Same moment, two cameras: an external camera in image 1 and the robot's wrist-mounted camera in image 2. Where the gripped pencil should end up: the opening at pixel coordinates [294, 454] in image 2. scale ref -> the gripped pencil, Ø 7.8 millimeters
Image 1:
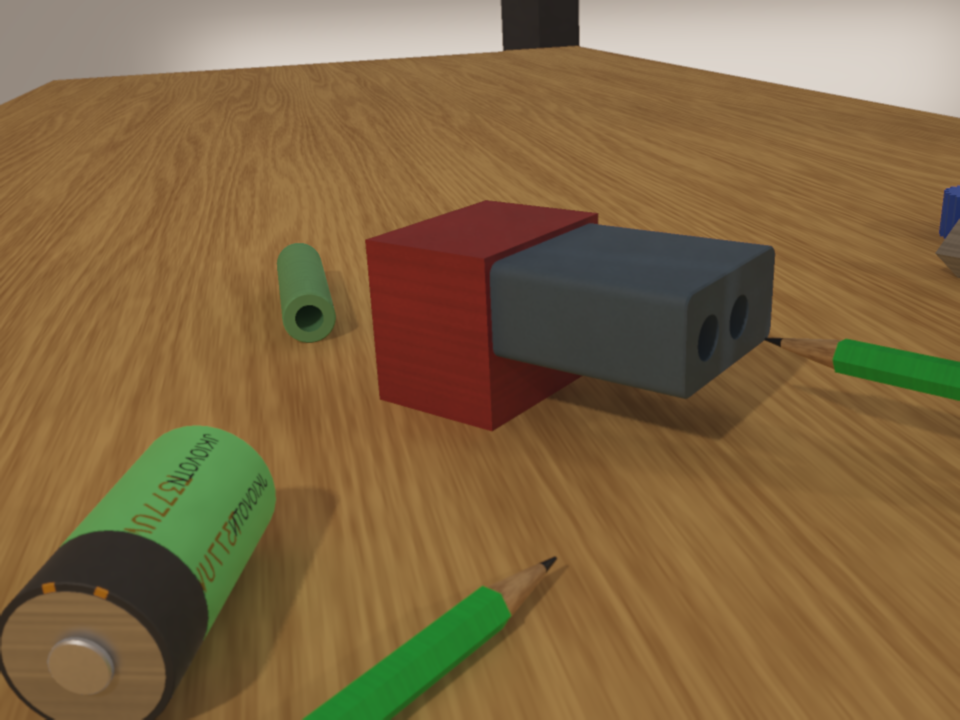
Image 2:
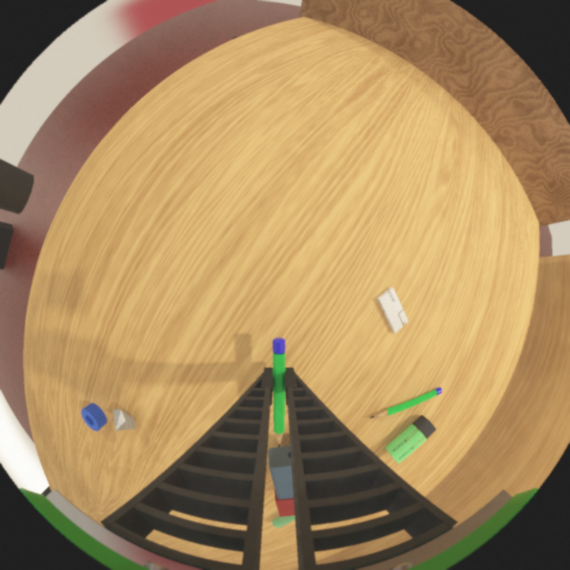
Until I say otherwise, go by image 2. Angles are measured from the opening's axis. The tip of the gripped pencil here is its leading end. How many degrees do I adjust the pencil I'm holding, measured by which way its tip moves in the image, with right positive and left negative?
7°
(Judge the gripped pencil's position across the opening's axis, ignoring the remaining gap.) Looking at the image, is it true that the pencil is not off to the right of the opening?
Yes
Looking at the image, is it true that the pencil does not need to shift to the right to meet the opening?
No
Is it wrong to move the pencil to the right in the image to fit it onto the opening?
No
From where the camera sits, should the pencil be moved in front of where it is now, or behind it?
in front
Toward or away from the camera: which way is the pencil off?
Away from the camera
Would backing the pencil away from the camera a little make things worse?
Yes
